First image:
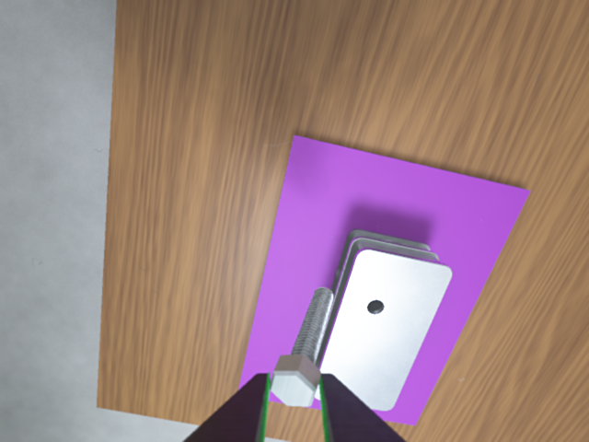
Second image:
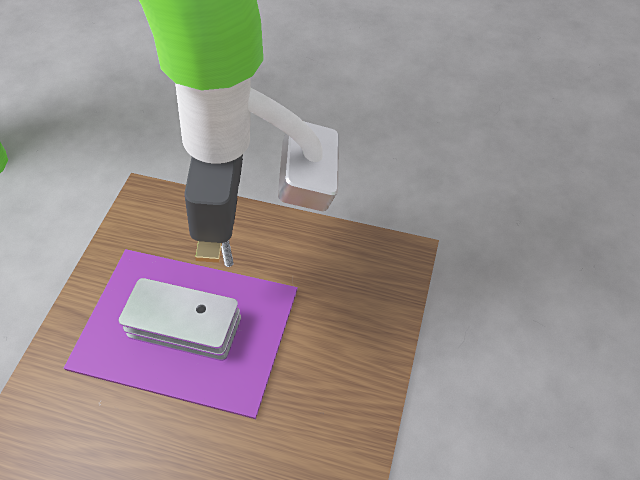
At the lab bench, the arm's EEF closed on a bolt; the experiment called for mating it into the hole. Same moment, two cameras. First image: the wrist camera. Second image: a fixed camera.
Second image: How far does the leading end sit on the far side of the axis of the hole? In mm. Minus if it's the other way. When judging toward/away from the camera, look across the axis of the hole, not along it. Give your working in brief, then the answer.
The second image: leading end at (229, 264), hole at (201, 309)
The first image: leading end at (323, 294), hole at (375, 307)
Let g be the gap along the axis, d the offset away from the second image's camera, and s the offset to the right in the second image
s ≈ 34.8 mm
In the second image it looks 28.4 mm out along the axis: 0.5 g + 0.86 d - 0.05 s = 28.4
In the first image it looks -10.9 mm out along the axis: 0.61 g - 0.03 d - 0.79 s = -10.9
Solving: g = 28.1 mm, d = 18.7 mm
Final answer: 18.7

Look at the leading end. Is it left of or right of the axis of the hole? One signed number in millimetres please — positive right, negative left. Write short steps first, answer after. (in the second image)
Leading end at (229, 264), hole at (201, 309)
Gap along the axis ≈ 28.7 mm
Pushed straight in, it lands at (233, 280)
Its miss has a component of 39.0 px right
Scale that way ≈ 1.12 px/mm
Offset = 39.0 / 1.12 = 34.8 mm
Final answer: 34.8

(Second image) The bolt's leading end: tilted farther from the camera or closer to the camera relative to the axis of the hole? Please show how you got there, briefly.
If it were straight, the bolt would be seen about 33° from end-on
It's seen about 50° from end-on
Its rear end leans 50 - 33 = 17° farther from the camera, so its leading end points closer to the camera
Final answer: Closer
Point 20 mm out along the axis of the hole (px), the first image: (386, 333)
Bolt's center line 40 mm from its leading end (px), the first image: (296, 377)
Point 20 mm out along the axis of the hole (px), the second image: (197, 298)
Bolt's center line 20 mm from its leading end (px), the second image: (225, 246)
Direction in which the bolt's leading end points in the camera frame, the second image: [0.06, 0.77, 0.63]
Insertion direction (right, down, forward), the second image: [0.02, 0.56, 0.83]
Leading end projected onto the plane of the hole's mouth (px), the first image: (318, 261)
